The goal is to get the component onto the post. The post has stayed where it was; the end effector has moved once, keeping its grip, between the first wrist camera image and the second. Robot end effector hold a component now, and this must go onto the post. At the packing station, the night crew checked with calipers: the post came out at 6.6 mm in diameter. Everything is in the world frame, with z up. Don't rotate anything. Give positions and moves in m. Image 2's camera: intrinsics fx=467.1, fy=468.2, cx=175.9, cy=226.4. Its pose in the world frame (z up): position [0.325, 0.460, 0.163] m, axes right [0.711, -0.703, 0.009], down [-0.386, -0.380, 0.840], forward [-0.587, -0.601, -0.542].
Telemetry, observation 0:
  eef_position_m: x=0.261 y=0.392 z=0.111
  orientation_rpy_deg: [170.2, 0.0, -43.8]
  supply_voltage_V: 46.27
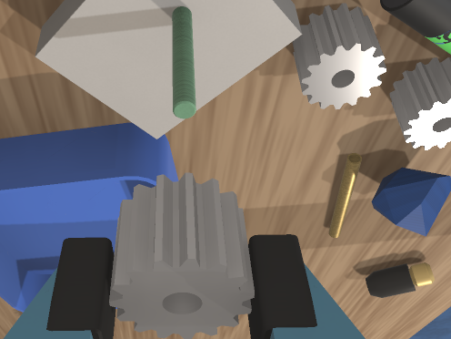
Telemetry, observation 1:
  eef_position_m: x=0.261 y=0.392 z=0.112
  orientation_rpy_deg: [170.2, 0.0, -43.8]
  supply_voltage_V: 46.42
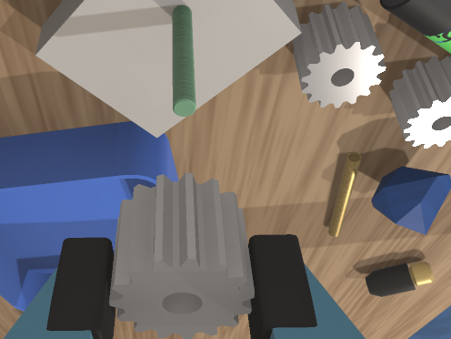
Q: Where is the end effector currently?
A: x=0.261 y=0.392 z=0.112
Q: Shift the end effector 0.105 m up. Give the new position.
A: x=0.261 y=0.392 z=0.217
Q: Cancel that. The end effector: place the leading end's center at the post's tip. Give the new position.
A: x=0.263 y=0.391 z=0.075
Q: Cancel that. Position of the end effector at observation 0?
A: x=0.261 y=0.392 z=0.111
